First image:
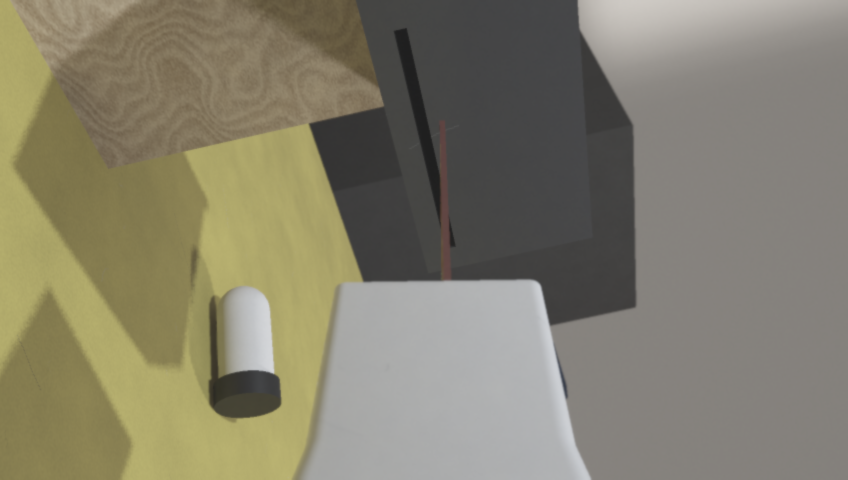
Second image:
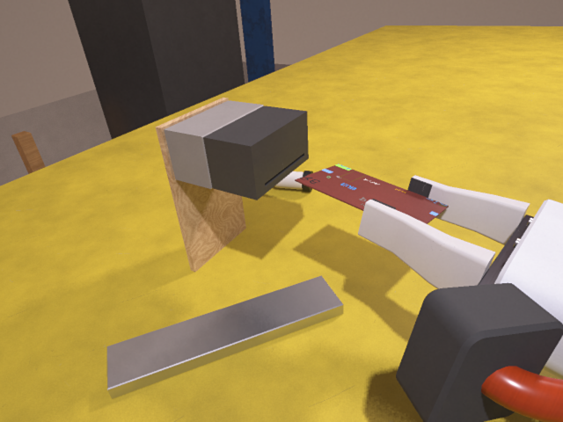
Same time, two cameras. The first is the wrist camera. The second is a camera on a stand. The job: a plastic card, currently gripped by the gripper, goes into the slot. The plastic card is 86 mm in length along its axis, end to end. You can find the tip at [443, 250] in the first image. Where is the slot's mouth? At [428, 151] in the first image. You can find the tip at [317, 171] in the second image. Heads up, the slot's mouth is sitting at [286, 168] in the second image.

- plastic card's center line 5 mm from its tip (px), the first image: [443, 266]
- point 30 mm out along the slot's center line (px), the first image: [448, 250]
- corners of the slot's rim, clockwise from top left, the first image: [393, 30], [406, 27], [455, 246], [445, 249]
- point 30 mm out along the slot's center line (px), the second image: [323, 176]
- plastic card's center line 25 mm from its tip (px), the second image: [347, 183]
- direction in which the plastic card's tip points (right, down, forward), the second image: [-0.75, -0.38, 0.53]
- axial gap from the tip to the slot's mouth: 22.3 mm
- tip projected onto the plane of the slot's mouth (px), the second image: [291, 166]
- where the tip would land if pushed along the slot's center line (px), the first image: [429, 178]

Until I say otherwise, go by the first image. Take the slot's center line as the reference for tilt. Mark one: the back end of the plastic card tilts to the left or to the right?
left

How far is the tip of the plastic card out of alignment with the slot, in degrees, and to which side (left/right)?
5 degrees, right

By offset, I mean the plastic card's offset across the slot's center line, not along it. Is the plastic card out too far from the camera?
Yes

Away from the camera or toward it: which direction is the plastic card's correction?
Toward the camera.

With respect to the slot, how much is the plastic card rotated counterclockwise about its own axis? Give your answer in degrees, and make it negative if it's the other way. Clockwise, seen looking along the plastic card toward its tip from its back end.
-10

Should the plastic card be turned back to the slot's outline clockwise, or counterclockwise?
counterclockwise

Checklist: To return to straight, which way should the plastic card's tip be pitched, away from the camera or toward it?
The tip should be pitched 9° toward the camera.

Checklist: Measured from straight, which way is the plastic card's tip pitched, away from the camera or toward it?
The tip is pitched 9° away from the camera.
